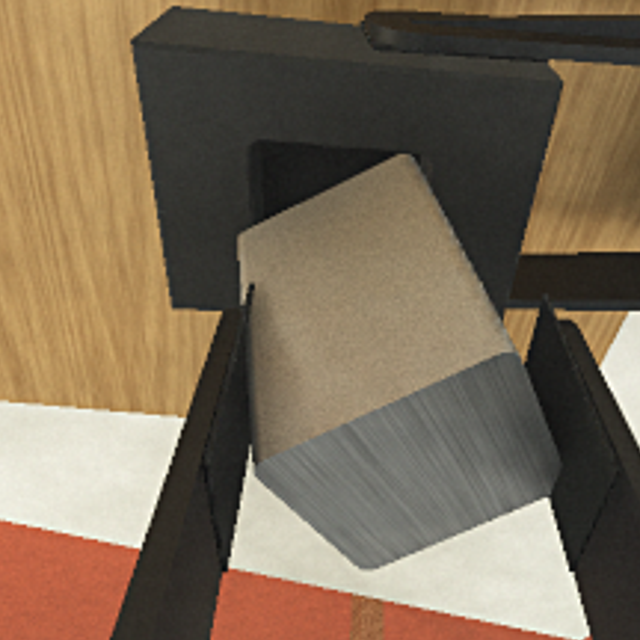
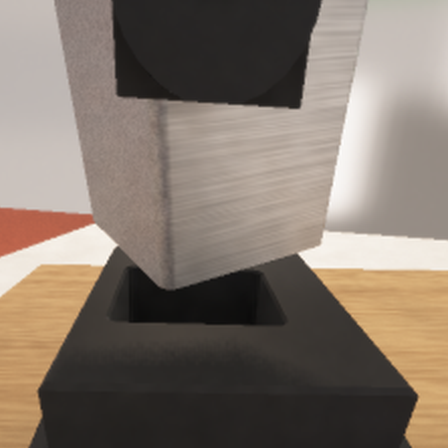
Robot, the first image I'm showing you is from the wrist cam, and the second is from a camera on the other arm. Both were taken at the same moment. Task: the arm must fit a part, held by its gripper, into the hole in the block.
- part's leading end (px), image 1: (361, 264)
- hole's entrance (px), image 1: (337, 229)
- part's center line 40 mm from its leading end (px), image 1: (418, 449)
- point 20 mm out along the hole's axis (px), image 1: (334, 288)
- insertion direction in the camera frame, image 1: [-0.05, -0.62, 0.78]
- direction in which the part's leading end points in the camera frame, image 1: [-0.23, -0.66, 0.72]
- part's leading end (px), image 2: (202, 230)
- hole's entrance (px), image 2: (196, 291)
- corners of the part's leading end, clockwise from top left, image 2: (90, 218), (227, 190), (326, 244), (164, 292)
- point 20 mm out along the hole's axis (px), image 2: (200, 184)
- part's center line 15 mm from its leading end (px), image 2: (202, 136)
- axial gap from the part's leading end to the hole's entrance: 13 mm
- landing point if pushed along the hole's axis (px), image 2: (199, 299)
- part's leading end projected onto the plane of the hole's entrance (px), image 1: (361, 228)

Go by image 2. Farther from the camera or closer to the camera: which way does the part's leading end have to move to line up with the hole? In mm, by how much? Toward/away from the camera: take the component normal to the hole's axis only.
farther, 4 mm

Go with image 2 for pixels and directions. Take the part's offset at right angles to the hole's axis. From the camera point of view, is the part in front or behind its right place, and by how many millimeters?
In front, 4 mm

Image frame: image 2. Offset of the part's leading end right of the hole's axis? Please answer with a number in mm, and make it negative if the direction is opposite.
1

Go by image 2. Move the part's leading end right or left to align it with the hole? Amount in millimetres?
left, 1 mm

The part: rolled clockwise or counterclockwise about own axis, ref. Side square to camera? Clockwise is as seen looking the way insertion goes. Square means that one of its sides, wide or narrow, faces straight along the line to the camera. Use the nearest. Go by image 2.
counterclockwise

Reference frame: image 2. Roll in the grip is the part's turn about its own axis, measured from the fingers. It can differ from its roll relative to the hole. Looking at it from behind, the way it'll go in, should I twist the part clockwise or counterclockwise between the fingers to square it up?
clockwise

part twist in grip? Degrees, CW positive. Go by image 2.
-26.8°

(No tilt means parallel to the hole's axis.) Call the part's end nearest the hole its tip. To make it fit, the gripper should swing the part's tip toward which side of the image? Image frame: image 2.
Left

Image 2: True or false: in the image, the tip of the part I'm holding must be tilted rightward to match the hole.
False

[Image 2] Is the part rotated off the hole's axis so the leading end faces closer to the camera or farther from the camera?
farther

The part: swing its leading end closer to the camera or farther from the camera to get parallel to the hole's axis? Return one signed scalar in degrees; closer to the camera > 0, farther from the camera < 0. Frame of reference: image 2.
10.8

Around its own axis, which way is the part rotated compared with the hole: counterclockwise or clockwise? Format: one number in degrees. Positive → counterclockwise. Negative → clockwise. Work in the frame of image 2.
28.7

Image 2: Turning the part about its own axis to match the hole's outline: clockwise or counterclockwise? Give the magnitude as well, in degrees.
clockwise, 28.7°
